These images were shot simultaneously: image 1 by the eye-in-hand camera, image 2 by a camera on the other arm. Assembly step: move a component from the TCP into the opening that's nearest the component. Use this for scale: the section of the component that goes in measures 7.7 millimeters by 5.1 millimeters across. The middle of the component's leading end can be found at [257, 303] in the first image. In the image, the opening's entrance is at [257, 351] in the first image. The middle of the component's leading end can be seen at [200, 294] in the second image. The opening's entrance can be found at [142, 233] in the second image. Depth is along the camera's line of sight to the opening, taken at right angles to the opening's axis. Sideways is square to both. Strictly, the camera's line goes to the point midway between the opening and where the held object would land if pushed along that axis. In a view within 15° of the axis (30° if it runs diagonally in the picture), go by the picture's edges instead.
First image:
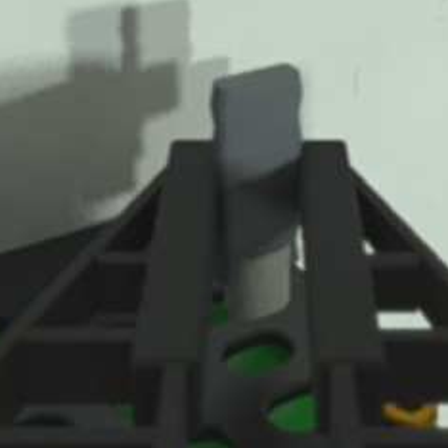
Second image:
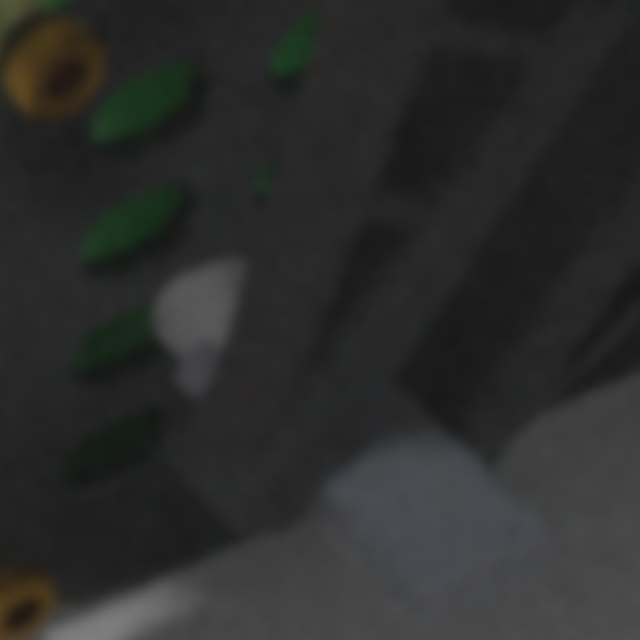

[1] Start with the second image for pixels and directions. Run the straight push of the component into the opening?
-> Yes. It's lined up and straight, so slide it straight in.

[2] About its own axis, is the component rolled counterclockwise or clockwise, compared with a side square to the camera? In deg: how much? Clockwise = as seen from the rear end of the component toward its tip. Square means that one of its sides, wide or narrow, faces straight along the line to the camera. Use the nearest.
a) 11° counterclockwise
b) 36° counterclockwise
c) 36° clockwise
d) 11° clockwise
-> c

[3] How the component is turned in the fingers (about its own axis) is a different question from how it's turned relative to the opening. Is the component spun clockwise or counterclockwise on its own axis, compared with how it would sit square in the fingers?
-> counterclockwise
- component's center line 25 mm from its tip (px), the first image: [256, 108]
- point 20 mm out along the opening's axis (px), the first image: [258, 203]
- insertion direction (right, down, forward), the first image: [0.00, 0.94, 0.34]
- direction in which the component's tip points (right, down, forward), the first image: [0.00, 0.94, 0.34]
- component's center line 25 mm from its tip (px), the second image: [446, 543]
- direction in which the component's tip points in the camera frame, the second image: [-0.47, -0.59, 0.65]
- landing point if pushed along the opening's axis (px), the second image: [141, 235]
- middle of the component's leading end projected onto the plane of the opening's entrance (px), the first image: [257, 350]

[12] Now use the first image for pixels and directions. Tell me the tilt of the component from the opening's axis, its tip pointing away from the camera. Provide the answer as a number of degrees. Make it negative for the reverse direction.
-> 0
